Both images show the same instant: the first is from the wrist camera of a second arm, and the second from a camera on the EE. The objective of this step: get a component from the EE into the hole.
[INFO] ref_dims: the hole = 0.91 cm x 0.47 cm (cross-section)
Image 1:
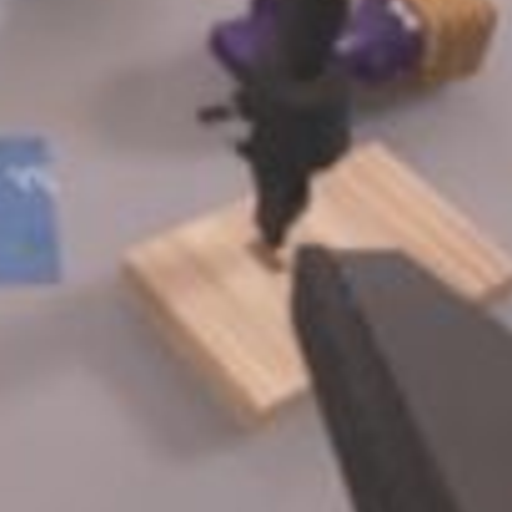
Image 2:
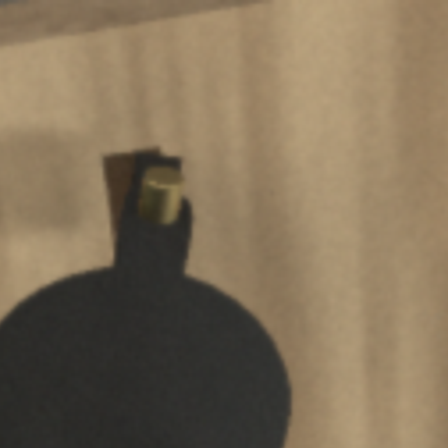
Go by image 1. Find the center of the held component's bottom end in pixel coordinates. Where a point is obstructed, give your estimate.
(268, 234)

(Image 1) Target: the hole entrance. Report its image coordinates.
(267, 255)

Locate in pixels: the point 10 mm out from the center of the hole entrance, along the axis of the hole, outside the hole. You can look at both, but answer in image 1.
(276, 218)

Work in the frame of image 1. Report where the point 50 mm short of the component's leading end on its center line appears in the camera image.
(308, 34)

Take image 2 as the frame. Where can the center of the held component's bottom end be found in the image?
(150, 200)

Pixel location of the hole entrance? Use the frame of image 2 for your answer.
(137, 208)

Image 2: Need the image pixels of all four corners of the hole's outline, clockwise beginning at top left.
(101, 158), (160, 148), (171, 256), (114, 265)

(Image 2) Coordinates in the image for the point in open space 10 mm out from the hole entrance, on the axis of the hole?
(141, 269)

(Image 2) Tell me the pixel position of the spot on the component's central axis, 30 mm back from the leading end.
(126, 429)

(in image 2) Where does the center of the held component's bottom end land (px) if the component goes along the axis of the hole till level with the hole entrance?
(149, 181)

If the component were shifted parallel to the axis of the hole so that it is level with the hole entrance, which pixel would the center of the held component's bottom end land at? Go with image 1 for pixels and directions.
(265, 246)

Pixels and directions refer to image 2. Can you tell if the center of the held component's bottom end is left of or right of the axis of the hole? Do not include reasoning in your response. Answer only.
right

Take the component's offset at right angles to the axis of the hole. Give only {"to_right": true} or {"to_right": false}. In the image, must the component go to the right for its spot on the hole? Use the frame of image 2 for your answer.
{"to_right": false}

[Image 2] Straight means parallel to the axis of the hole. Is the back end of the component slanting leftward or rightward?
It slants leftward.

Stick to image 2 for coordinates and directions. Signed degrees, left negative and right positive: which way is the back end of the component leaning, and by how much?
-5°

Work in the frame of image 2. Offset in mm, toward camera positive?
2 mm

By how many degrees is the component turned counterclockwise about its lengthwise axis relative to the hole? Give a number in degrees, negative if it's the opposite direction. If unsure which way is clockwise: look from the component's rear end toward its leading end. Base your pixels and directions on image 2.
-16

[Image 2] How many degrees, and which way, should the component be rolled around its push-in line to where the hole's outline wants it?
16° counterclockwise.

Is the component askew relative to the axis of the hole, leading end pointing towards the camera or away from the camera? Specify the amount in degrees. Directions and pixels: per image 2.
towards, 3°

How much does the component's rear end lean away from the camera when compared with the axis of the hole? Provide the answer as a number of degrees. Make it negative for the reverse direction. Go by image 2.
3

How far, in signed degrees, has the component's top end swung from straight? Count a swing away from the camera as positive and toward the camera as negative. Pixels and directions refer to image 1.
-6°
